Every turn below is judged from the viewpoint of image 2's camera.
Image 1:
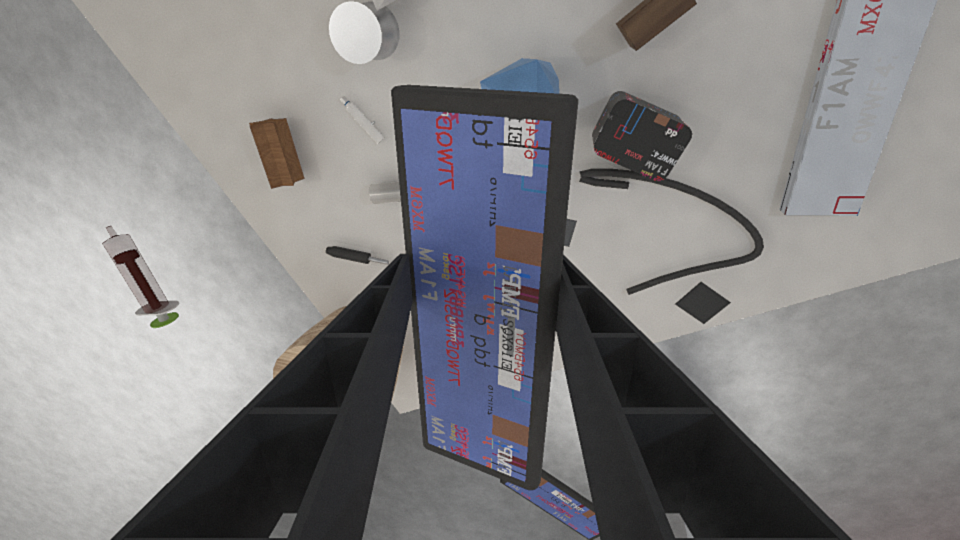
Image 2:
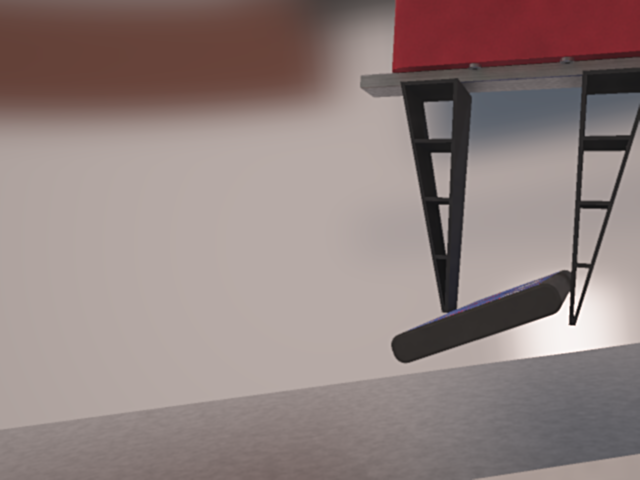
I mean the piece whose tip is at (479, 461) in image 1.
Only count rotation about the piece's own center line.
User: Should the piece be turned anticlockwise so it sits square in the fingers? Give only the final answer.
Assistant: no
